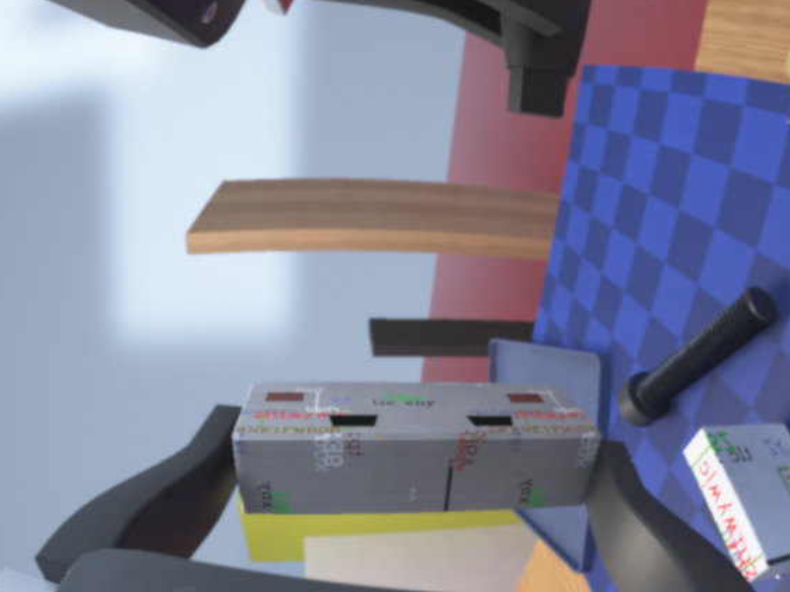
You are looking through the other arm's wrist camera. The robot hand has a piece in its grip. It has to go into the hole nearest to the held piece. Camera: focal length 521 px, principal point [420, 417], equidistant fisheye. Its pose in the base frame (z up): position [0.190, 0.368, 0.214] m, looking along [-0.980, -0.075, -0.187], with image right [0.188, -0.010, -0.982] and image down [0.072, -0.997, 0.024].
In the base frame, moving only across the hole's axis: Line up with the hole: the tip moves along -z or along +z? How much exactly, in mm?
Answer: +z, 1.7 mm

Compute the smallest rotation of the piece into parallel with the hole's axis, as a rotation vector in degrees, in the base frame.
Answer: [-1, 0, 1]

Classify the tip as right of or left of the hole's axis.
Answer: right

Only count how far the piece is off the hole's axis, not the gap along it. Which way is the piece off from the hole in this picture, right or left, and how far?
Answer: Right, 1.8 mm

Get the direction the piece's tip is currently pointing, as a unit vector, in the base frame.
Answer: [-0.41, -0.91, -0.01]

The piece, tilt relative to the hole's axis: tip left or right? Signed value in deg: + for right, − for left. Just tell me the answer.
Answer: 0

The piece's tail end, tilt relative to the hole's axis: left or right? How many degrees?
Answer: 0°

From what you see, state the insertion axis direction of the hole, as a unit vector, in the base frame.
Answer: [-0.39, -0.92, 0.00]
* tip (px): [537, 114]
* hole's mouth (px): [491, 420]
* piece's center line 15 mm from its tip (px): [542, 37]
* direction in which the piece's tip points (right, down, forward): [-0.06, 0.88, 0.47]
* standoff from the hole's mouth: 61.2 mm
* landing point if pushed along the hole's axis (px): [499, 421]
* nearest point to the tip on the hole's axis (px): [527, 113]
